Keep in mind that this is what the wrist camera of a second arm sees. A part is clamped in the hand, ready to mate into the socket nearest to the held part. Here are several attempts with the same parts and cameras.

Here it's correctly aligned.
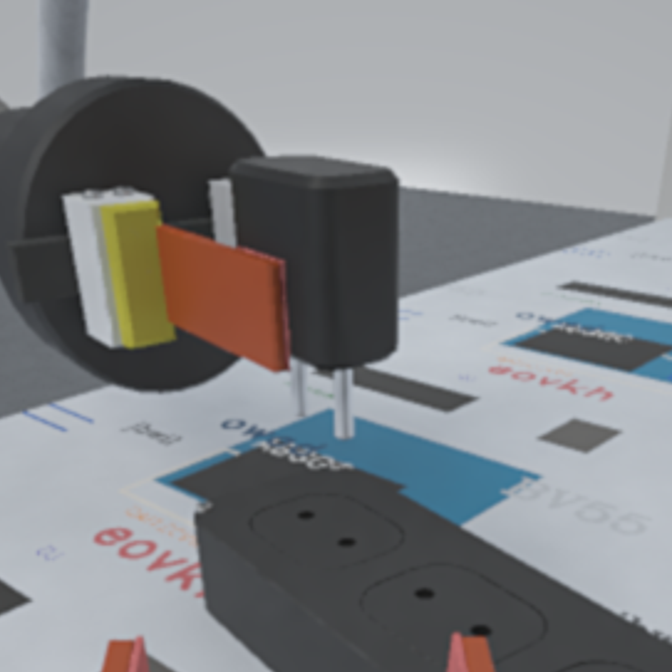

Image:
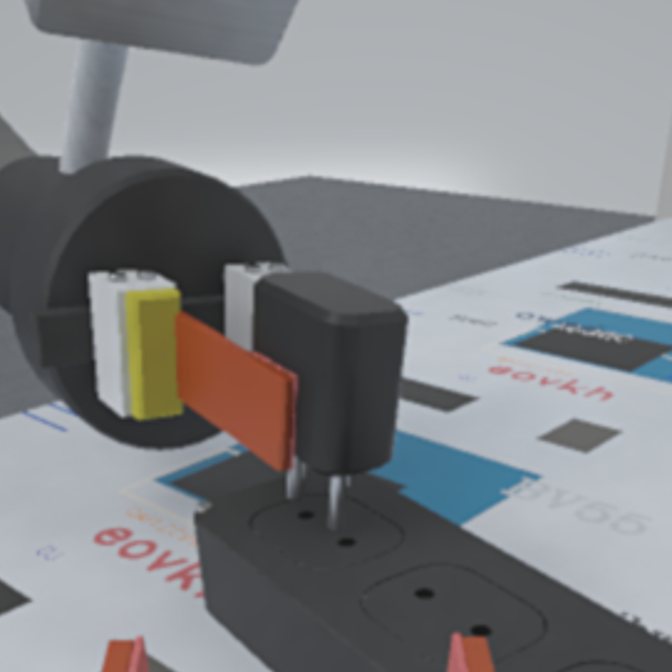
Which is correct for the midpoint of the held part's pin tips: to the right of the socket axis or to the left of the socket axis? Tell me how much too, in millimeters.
Left, 2.8 mm

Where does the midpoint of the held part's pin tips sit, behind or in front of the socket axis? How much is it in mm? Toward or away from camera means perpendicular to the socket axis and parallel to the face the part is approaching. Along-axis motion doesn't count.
Behind, 4.7 mm

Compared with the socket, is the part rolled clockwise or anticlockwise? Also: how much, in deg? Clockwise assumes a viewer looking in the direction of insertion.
0 degrees

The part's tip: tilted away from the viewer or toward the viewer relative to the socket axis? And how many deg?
Away, 1 degree

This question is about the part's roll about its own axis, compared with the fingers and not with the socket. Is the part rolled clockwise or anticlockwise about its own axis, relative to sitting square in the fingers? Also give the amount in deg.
0 degrees
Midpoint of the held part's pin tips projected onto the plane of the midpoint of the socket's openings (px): (315, 520)

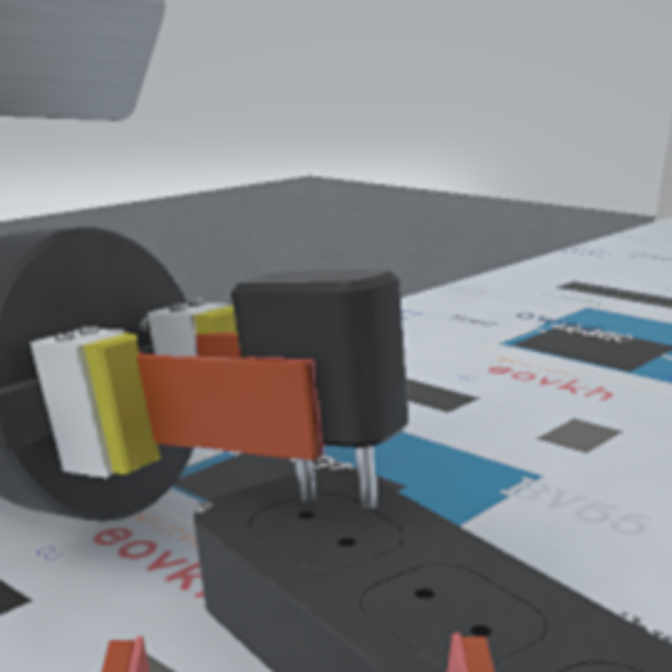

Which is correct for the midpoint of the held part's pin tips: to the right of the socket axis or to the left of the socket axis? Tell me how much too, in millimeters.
Right, 3.5 mm

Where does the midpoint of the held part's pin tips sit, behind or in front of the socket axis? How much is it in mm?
Behind, 6.1 mm

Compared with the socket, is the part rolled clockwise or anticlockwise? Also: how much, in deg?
Anticlockwise, 24 degrees

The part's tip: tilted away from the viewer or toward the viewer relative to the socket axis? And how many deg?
Toward, 6 degrees

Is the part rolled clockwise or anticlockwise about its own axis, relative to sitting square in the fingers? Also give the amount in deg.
Anticlockwise, 2 degrees
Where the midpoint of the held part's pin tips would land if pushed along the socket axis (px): (338, 517)
